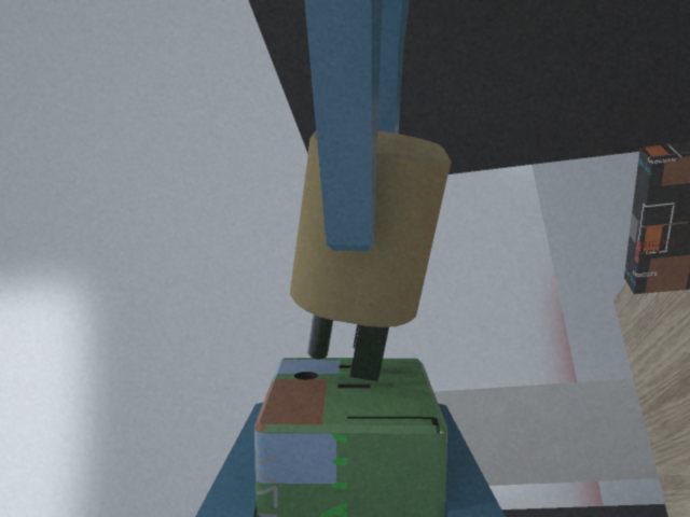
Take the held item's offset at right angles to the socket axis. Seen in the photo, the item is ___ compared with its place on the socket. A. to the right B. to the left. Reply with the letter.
A
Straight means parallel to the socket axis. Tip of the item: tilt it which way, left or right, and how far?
9° to the right
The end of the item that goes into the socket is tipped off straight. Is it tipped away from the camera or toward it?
away
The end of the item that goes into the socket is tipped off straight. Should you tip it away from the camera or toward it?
toward
